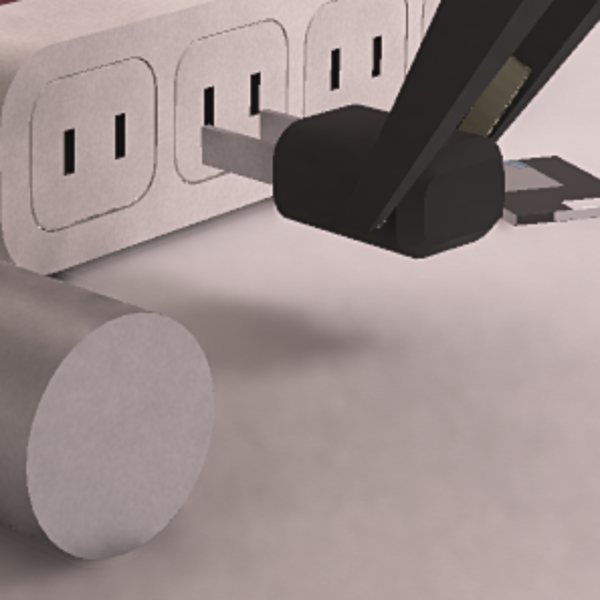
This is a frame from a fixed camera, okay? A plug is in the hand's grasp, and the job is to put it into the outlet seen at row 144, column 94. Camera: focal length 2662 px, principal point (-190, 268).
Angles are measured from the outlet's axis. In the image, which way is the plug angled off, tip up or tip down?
Tip up

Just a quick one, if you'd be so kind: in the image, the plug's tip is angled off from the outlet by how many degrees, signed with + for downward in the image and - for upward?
-3°

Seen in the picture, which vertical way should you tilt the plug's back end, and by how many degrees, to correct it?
Up, 3°

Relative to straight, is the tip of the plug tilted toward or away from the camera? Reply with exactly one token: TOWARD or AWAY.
AWAY

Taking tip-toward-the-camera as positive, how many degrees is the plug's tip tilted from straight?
-9 degrees

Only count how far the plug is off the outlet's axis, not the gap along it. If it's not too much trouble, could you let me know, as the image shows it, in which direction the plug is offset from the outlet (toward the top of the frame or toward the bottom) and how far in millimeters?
Toward the top of the frame, 6.0 mm

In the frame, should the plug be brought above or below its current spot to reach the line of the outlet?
Below

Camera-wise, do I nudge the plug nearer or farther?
nearer

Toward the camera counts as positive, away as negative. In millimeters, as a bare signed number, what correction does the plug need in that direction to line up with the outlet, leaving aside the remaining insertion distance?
12.3

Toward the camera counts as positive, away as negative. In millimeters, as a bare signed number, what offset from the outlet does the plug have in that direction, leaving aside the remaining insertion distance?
-12.3
